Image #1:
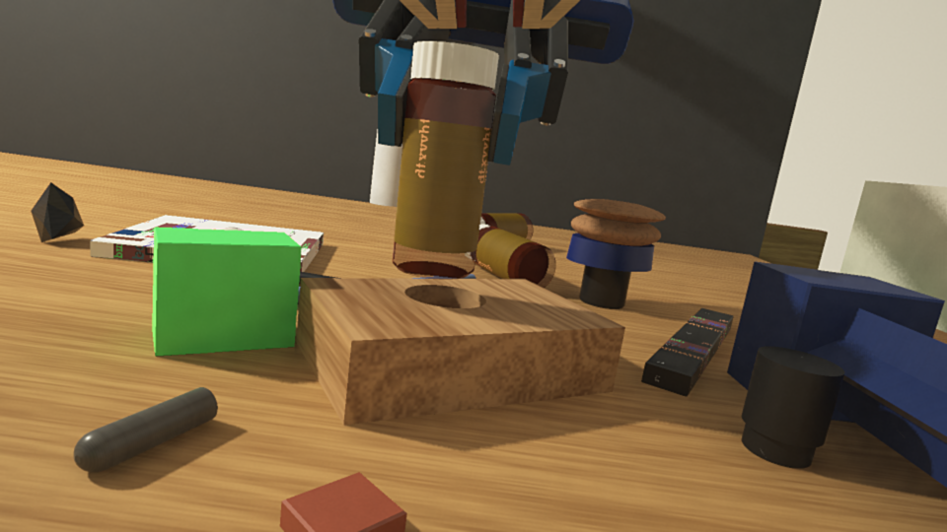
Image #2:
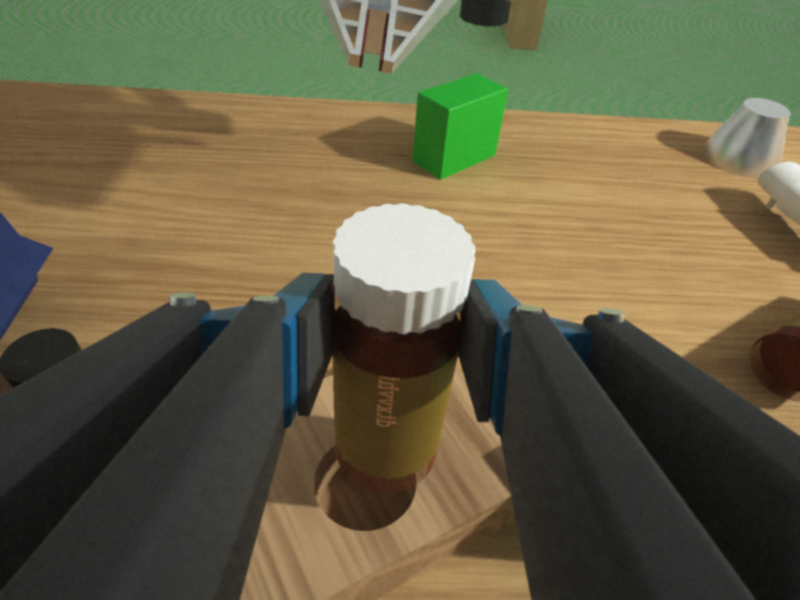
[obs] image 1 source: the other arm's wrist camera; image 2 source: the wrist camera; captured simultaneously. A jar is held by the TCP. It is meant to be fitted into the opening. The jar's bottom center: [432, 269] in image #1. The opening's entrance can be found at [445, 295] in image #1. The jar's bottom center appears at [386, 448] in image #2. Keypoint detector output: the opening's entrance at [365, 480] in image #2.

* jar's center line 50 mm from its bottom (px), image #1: [446, 142]
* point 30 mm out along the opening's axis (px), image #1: [455, 224]
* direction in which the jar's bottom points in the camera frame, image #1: [-0.12, 0.97, 0.22]
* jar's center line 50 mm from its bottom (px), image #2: [395, 345]
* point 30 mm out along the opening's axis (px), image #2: [366, 431]
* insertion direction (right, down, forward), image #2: [-0.06, 0.69, 0.72]
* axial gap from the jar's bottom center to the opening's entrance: 11.4 mm
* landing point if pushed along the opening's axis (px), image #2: [384, 465]
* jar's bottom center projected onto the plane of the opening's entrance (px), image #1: [429, 297]
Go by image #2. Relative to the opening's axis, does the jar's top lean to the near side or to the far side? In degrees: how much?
far side, 1°
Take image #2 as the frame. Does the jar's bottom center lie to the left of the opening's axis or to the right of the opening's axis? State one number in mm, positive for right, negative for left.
6.2
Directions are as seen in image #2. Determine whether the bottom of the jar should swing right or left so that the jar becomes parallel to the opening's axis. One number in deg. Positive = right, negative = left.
1
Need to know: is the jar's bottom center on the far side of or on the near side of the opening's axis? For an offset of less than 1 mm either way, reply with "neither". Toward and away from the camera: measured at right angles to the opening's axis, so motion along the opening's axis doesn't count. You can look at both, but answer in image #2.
far side
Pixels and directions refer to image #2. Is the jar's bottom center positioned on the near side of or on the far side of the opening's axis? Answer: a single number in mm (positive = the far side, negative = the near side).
5.5
